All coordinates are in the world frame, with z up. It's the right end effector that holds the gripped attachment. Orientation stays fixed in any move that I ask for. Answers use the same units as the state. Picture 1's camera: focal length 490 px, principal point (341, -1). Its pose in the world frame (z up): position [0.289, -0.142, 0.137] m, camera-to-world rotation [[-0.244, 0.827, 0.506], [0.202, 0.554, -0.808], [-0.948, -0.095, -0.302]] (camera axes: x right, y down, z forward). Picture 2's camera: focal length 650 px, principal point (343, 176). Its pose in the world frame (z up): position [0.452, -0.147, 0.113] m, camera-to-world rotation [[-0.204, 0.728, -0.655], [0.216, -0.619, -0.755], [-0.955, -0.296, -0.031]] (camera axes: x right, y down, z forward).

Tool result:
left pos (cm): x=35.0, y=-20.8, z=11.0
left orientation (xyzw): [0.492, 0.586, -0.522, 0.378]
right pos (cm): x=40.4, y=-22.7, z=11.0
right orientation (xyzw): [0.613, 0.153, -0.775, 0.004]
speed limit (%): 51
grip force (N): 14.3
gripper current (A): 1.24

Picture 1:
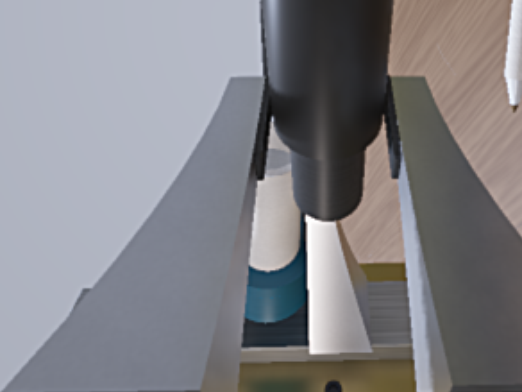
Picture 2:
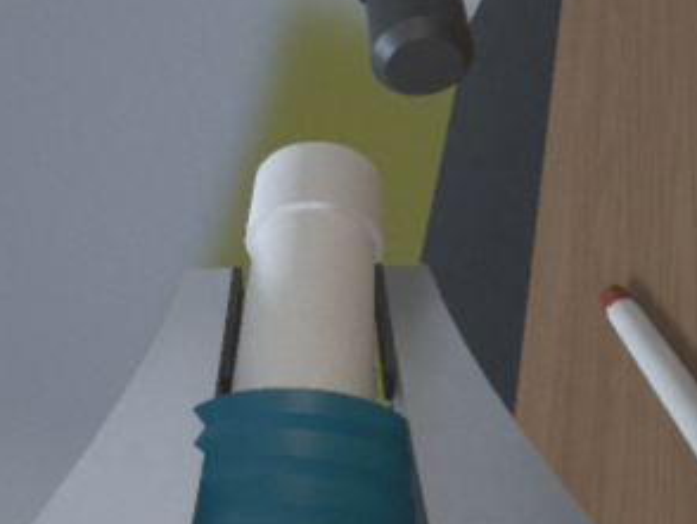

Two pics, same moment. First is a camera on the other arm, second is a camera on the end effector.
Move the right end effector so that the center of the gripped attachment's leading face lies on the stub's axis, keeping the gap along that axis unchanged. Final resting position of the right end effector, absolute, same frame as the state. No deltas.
x=40.1, y=-20.6, z=9.9
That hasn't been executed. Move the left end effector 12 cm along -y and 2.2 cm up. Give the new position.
x=35.0, y=-32.8, z=13.2
